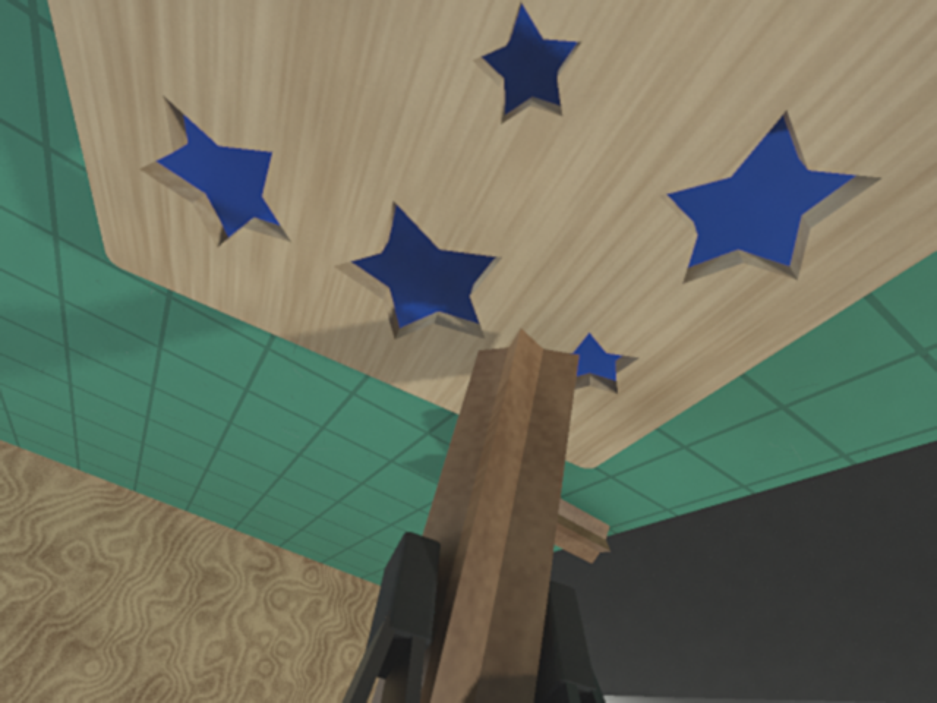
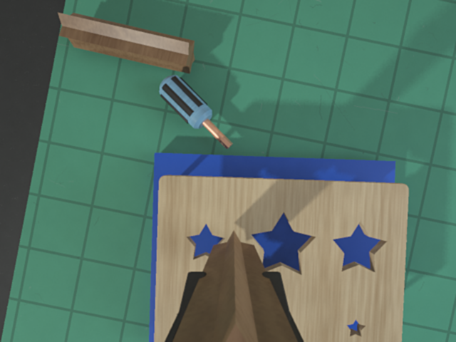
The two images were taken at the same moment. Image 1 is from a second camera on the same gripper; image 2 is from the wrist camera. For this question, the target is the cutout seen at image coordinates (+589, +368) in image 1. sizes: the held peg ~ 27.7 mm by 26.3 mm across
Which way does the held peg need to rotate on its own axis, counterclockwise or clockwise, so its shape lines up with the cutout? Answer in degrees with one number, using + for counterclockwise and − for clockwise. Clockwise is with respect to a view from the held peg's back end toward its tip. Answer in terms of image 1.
-2
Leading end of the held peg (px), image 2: (233, 251)
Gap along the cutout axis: 10 mm
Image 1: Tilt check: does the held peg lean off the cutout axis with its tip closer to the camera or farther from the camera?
Closer
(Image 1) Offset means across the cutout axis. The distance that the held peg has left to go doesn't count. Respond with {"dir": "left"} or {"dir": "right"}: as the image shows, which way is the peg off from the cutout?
{"dir": "left"}
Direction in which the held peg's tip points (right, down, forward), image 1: [0.23, -0.78, 0.58]
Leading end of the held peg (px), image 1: (529, 362)
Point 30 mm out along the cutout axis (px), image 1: (589, 453)
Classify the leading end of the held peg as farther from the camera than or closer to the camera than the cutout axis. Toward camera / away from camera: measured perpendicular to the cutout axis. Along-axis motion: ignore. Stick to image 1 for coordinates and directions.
Closer
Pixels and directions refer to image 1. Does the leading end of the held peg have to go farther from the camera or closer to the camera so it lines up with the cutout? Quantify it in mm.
Farther, 11 mm
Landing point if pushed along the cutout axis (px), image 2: (233, 246)
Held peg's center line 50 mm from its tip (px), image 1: (488, 552)
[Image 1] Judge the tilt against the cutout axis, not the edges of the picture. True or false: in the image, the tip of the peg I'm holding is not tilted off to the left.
True
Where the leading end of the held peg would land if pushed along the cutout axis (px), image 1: (532, 337)
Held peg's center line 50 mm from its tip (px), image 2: (234, 279)
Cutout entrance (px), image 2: (205, 243)
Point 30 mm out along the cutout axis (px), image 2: (198, 262)
